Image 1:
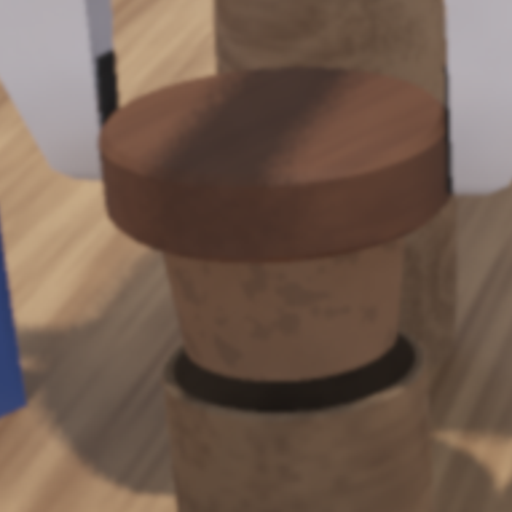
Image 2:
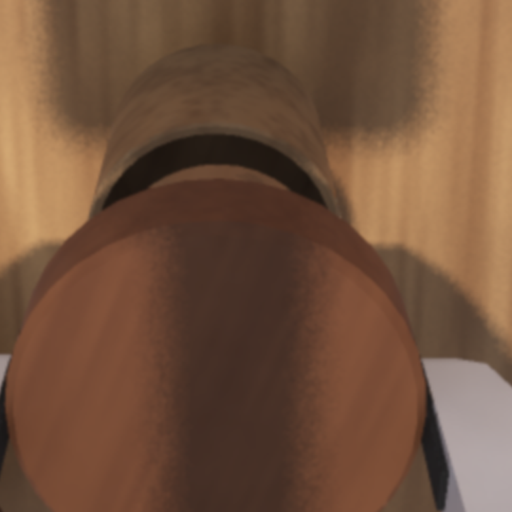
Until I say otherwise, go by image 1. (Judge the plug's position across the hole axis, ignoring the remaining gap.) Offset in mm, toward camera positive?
-1.0 mm

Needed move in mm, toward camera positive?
1.0 mm

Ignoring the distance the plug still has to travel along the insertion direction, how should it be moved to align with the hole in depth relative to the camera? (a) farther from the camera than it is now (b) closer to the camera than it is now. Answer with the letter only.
b
